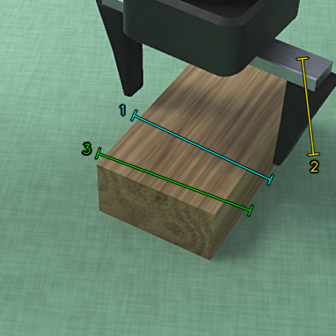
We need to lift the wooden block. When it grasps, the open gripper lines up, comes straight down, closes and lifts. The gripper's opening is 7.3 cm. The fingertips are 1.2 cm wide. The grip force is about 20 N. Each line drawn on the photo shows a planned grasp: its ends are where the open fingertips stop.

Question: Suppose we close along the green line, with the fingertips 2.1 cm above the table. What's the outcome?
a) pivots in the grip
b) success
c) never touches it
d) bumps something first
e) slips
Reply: b
